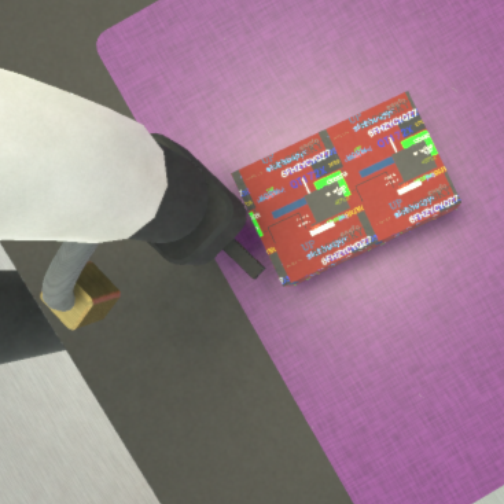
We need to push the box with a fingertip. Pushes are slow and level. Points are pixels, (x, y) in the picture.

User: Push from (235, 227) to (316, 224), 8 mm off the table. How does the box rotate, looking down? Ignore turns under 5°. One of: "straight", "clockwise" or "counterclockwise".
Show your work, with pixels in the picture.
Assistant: In the picture, it goes mostly right.
The center of mass is at (348, 191).
The push's line passes below the center of mass.
Pushing right, below the center of mass, turns it counterclockwise.
Answer: counterclockwise
